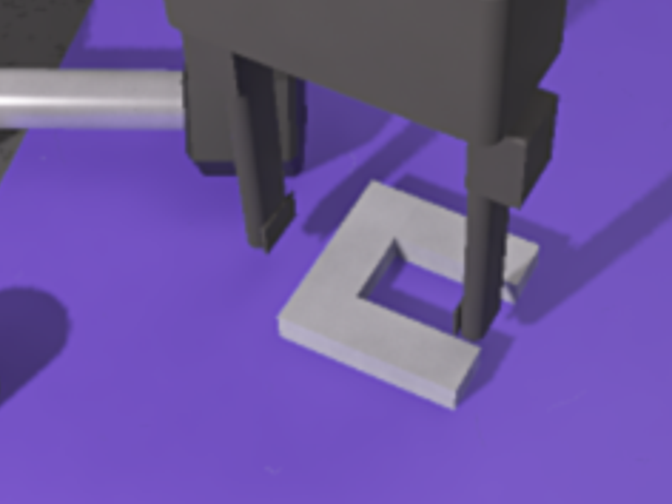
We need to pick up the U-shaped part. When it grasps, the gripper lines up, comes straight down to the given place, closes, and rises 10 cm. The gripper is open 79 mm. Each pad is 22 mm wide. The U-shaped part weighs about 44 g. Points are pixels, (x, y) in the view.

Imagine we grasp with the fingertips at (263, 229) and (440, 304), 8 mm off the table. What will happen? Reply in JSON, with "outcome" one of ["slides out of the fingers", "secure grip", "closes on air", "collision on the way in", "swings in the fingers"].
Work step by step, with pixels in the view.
Way in: clear.
The fingers overlap it by 4 mm from their tips.
Width at the pads: 21 mm
Once gripped, the pads press on it head-on.
Weight: about 44 g
Center of mass: (400, 285), 21 mm horizontally from the middle of where it's gripped
The pads can hold that.
Answer: {"outcome": "secure grip"}
